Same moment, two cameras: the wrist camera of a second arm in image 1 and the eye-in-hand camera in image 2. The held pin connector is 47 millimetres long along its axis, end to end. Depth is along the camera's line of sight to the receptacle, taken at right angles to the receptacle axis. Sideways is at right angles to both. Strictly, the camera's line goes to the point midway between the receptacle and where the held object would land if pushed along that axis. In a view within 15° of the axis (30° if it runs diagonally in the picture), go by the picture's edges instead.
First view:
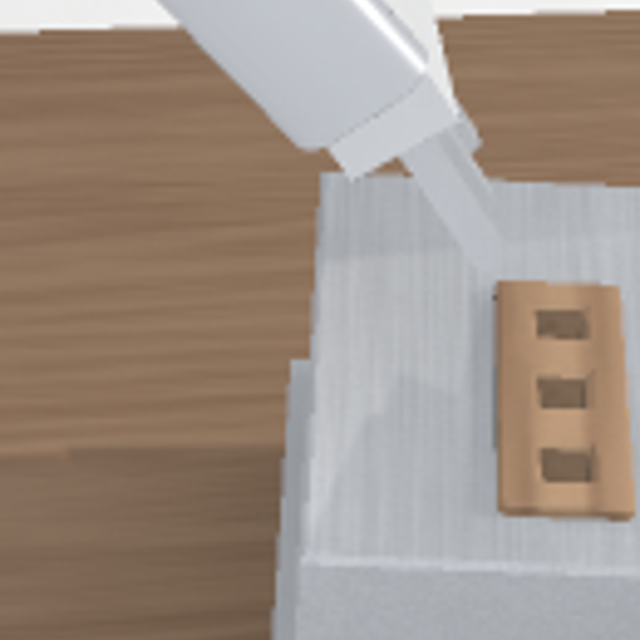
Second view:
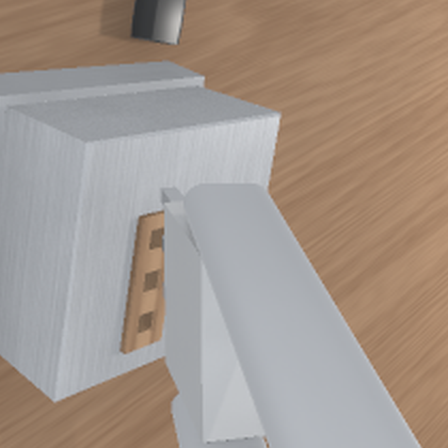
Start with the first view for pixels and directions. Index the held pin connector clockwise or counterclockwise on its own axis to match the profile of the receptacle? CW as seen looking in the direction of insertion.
Clockwise
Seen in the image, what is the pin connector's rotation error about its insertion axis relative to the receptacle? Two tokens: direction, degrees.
anticlockwise 8
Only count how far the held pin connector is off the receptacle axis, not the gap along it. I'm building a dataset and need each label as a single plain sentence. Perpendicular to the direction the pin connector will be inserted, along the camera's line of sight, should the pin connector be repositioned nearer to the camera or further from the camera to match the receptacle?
It should be repositioned nearer to the camera.
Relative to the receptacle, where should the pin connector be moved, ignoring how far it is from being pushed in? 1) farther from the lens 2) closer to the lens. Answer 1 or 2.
2
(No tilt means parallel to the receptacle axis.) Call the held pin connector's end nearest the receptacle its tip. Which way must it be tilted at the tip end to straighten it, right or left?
left
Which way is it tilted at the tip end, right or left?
right
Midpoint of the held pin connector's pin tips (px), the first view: [478, 200]
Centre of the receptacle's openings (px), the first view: [562, 388]
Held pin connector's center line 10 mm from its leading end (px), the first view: [434, 134]
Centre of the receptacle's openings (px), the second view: [152, 282]
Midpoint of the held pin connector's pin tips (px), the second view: [169, 242]
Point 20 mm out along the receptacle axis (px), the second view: [212, 318]
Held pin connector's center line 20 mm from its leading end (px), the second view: [194, 281]
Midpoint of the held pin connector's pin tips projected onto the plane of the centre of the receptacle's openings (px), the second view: [135, 224]
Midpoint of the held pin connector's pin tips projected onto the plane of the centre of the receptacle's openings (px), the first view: [471, 280]
